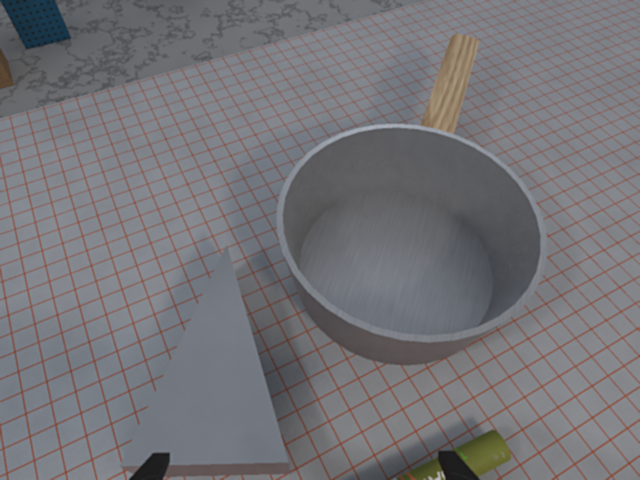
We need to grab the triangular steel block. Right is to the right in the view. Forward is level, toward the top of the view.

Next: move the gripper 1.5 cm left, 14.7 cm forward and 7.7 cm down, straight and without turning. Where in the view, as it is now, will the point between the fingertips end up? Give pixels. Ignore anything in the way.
[286, 243]

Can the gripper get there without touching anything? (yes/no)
no

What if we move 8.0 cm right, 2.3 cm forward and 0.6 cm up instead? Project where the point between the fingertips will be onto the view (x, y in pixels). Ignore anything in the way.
[508, 391]
